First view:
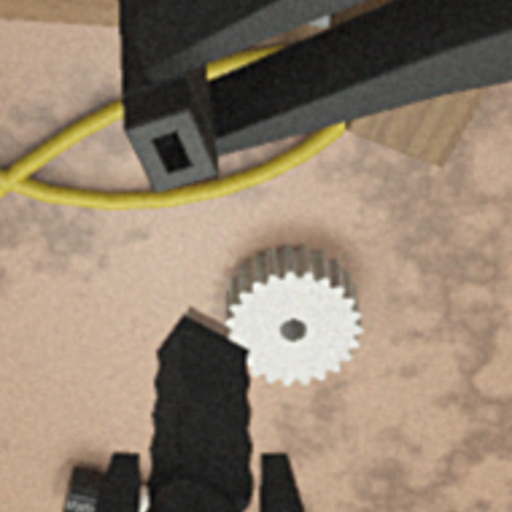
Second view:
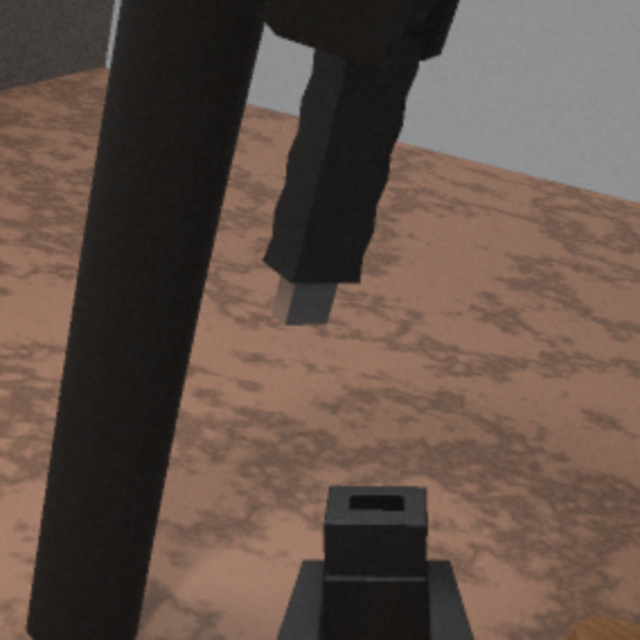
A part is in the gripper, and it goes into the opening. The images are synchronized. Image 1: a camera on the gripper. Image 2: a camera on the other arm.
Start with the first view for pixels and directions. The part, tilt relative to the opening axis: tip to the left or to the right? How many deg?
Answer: Right, 4 degrees
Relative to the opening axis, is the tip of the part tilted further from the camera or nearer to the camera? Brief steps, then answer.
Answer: Tip at (203, 324)
30 mm back along its center line: (200, 460)
If it were straight, that would be at (219, 503)
The difference has a component of 38.1 px nearer to the camera
At about 5.11 px/mm, that's 38.1 / 5.11 = 7.5 mm
Its tail end leans asin(7.5 / 30) = 14° that way, so its tip points further from the camera
=> Further
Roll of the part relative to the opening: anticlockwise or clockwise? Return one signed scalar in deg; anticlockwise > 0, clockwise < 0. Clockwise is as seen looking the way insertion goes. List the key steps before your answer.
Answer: Across its tip, its midline runs from (182, 313) to (223, 335)
Matched to the opening, that would run from (195, 305) to (211, 344)
So it's rolled about 39° anticlockwise
=> 39
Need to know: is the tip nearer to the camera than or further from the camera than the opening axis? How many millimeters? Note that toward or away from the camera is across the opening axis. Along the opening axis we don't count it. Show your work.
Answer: The first view: tip at (203, 324), opening at (172, 153)
The second view: tip at (299, 319), opening at (376, 502)
Let g be the gap along the axis, d the offset away from the first view's camera, and s the offset to the right in the first view
s ≈ 2.4 mm
In the first view it looks 24.2 mm out along the axis: 0.64 g + 0.77 d - 0.01 s = 24.2
In the second view it looks -10.0 mm across the axis (right is positive): -0.95 d - 0.3 s = -10.0
Solving: g = 26.1 mm, d = 9.8 mm
=> Further, 9.8 mm
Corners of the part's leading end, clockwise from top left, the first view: (189, 304), (230, 326), (217, 344), (176, 322)
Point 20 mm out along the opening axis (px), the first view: (179, 245)
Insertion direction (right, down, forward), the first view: [-0.07, -0.63, 0.77]
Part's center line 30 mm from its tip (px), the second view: (357, 94)
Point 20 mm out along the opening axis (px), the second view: (376, 365)
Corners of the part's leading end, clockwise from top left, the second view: (270, 314), (312, 313), (327, 324), (284, 325)
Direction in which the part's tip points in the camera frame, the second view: [-0.26, 0.91, 0.33]
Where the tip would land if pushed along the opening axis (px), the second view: (303, 500)
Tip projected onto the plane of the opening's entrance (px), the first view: (191, 200)
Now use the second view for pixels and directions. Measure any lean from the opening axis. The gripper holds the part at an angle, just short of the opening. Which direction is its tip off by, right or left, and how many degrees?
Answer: Left, 15 degrees
